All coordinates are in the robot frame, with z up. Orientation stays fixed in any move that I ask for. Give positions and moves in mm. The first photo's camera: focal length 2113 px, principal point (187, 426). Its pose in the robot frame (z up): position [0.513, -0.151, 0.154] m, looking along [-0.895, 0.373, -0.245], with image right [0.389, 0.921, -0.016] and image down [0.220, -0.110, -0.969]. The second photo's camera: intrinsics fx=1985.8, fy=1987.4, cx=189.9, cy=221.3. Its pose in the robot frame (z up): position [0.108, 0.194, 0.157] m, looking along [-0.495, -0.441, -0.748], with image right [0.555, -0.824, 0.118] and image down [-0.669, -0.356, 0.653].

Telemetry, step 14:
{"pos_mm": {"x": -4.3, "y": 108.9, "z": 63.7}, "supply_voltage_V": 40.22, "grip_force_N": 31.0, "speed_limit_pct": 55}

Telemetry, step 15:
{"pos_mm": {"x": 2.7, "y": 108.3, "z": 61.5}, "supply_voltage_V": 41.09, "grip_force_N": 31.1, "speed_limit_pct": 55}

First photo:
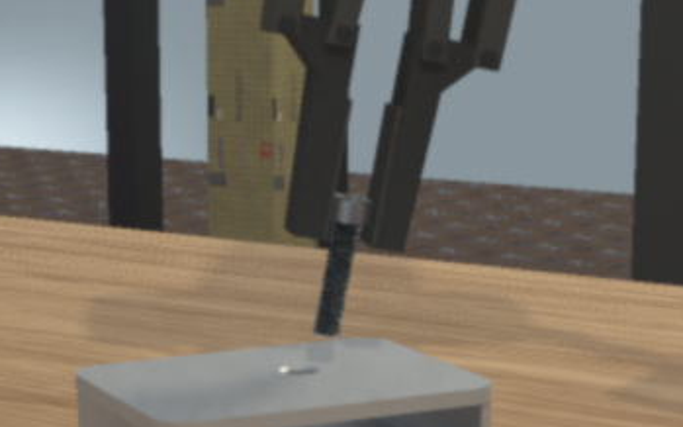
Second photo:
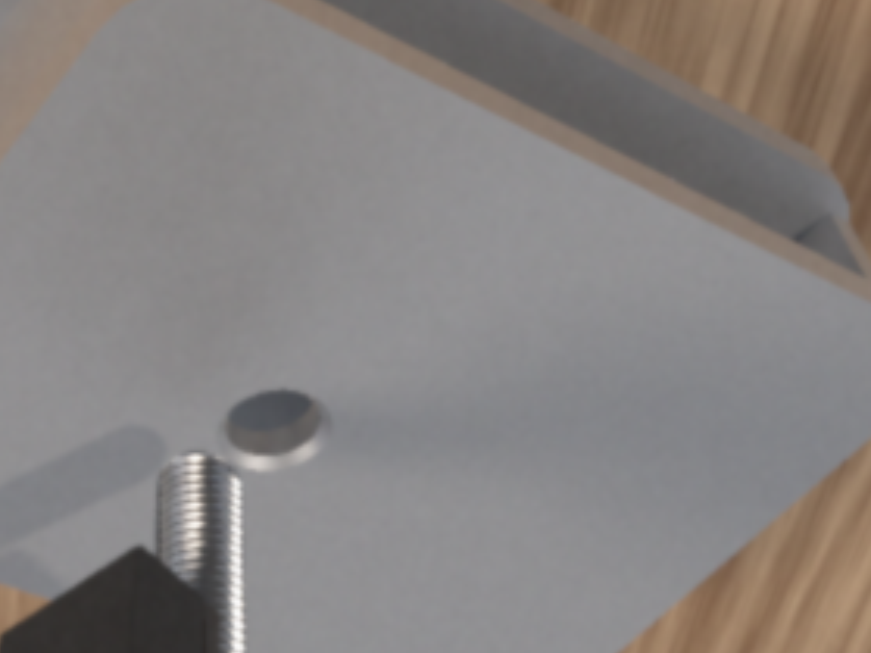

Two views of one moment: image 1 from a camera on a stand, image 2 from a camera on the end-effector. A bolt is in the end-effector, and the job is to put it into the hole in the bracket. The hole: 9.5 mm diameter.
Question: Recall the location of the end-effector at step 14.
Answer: {"x": -4.3, "y": 108.9, "z": 63.7}
